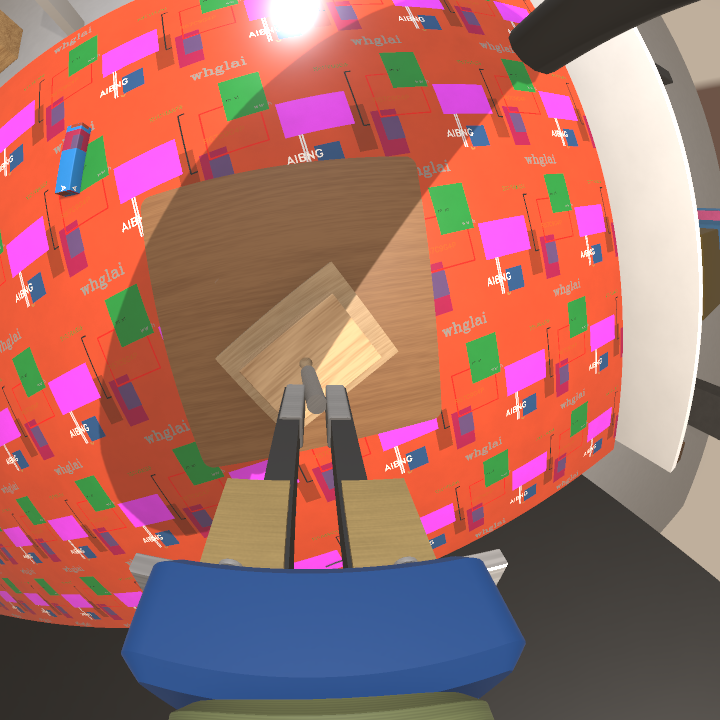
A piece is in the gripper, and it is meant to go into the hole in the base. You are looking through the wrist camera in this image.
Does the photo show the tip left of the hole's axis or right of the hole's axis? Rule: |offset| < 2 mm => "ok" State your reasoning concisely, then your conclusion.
Tip at (308, 372), hole at (305, 363)
Gap along the axis ≈ 39.8 mm
Pushed straight in, it lands at (304, 357)
Its miss has a component of 0.0 px left
Scale that way ≈ 1.24 px/mm
Offset = 0.0 / 1.24 = 0.0 mm
=> ok

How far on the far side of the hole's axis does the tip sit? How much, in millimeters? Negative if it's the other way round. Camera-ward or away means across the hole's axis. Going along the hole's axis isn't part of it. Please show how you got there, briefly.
Tip at (308, 372), hole at (305, 363)
Gap along the axis ≈ 39.8 mm
Pushed straight in, it lands at (304, 357)
Its miss has a component of 5.8 px towards the camera
Scale that way ≈ 1.2 px/mm
Offset = 5.8 / 1.2 = 4.8 mm
=> -4.8

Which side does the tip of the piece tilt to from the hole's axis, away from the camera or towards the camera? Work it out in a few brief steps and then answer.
Tip at (308, 372)
50 mm back along its center line: (314, 394)
If it were straight, that would be at (315, 400)
The difference has a component of 5.2 px towards the camera
At about 1.72 px/mm, that's 5.2 / 1.72 = 3.0 mm
Its back end leans asin(3.0 / 50) = 3° that way, so its tip points away from the camera
=> Away
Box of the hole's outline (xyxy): [299, 357, 312, 369]
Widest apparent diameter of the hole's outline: 13 px
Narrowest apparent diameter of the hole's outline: 13 px
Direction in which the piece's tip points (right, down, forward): [-0.22, -0.20, 0.95]
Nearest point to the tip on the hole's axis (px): (309, 379)
